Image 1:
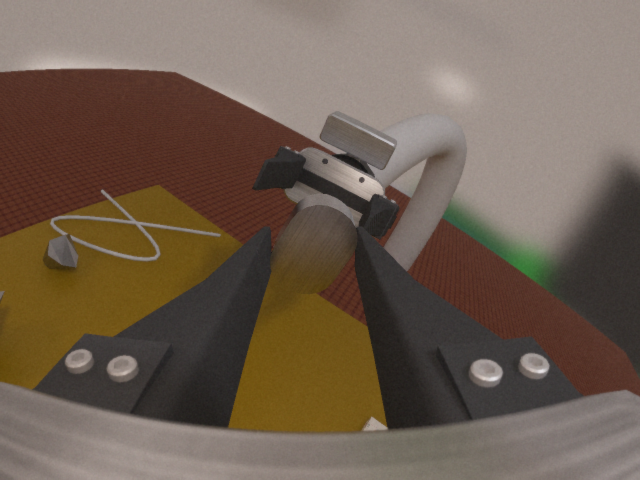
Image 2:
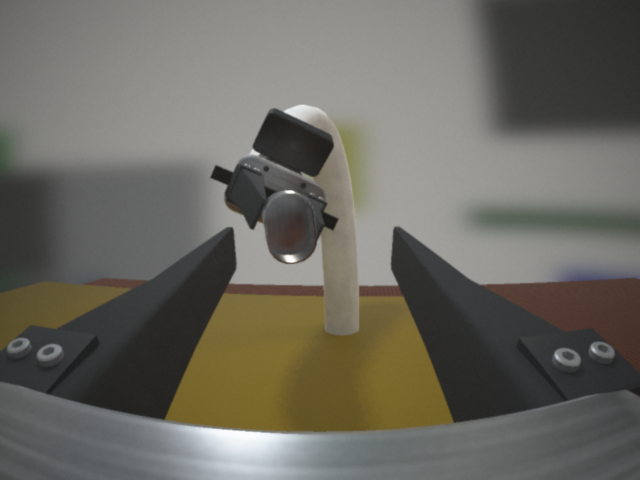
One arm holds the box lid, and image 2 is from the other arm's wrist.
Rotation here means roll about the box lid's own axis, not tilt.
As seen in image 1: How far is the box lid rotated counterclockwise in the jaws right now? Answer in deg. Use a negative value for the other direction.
-32
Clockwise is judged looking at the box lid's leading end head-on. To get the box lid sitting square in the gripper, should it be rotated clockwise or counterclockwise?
Clockwise
